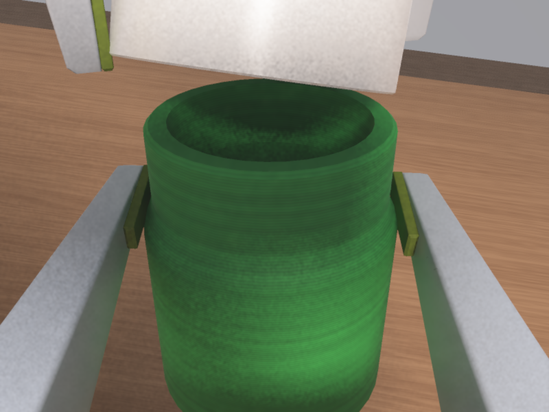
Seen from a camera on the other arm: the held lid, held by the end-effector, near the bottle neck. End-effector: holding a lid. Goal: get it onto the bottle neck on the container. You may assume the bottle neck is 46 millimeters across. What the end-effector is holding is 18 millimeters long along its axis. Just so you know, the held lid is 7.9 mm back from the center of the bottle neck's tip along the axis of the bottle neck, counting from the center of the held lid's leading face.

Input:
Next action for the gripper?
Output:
Tilt the lid's rear end 8° to the left and 17° nearer to the camera, pivoting on its leading end. Move the lid 3 mm to the right. Then slide it straight on.
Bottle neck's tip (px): (270, 116)
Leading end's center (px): (254, 74)
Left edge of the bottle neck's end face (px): (149, 117)
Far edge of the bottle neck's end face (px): (268, 78)
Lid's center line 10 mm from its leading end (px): (261, 14)
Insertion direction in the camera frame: [0.00, 0.86, 0.52]
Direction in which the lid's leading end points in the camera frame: [-0.13, 0.96, 0.24]
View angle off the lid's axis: 89°
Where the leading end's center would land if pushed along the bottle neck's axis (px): (254, 116)
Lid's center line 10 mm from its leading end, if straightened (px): (253, 15)
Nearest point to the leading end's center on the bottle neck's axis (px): (270, 74)
